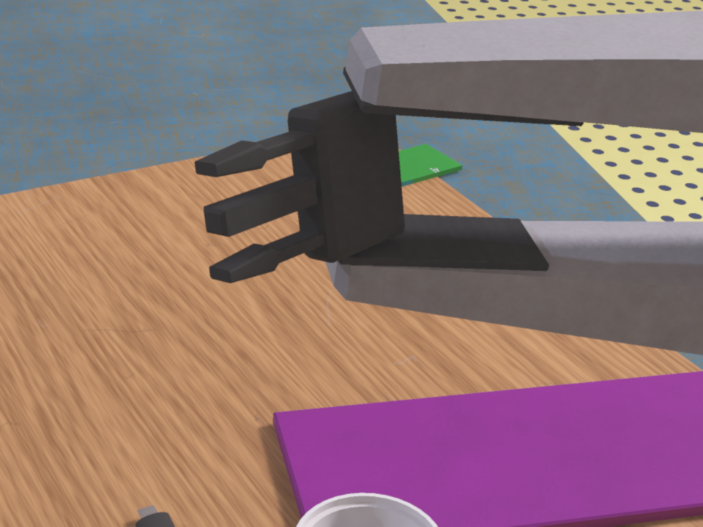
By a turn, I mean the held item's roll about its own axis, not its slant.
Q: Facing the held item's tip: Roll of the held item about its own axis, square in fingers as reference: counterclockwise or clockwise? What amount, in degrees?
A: Counterclockwise, 16 degrees
